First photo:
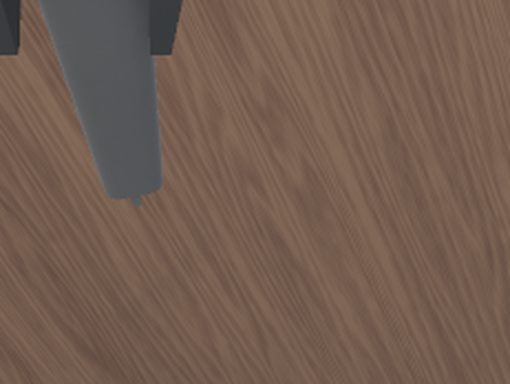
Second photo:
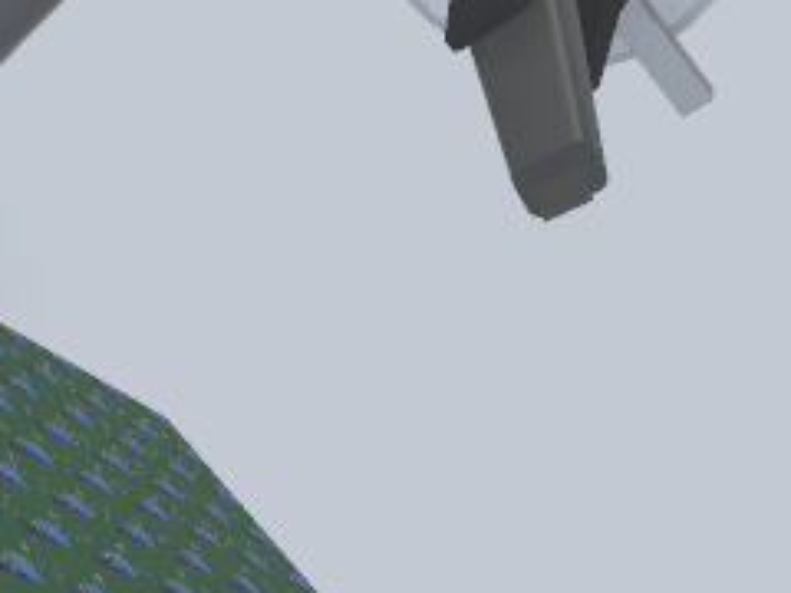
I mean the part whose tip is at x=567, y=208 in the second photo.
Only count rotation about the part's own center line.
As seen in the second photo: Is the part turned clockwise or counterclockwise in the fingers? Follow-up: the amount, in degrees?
clockwise, 10 degrees
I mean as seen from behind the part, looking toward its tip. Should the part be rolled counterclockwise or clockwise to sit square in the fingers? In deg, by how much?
clockwise, 10 degrees
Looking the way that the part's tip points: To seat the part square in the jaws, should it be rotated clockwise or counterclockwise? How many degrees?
clockwise, 10 degrees
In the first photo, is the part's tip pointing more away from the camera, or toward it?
away
